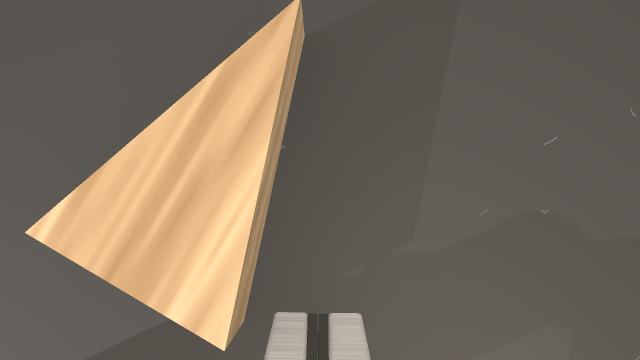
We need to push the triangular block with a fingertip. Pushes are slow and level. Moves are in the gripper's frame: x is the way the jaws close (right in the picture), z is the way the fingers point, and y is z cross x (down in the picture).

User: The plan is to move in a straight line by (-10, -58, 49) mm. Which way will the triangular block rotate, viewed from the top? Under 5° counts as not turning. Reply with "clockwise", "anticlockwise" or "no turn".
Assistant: anticlockwise

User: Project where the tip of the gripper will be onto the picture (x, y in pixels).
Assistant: (283, 39)

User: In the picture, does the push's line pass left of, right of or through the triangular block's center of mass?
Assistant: Right of it
